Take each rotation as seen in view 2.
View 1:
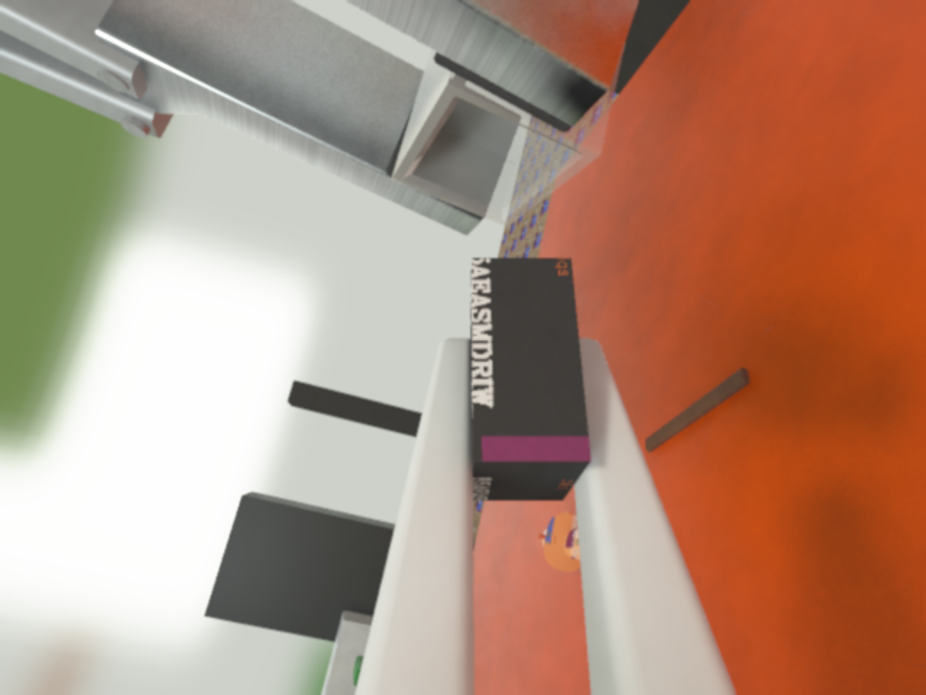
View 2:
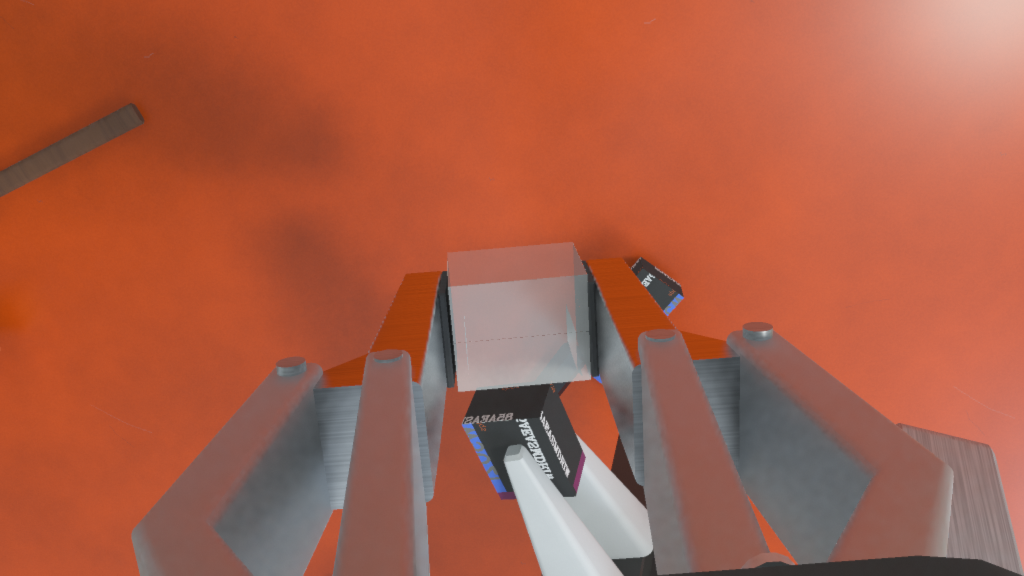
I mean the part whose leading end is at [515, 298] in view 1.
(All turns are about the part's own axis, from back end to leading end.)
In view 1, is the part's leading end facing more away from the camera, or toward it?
away

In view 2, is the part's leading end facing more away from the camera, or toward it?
toward
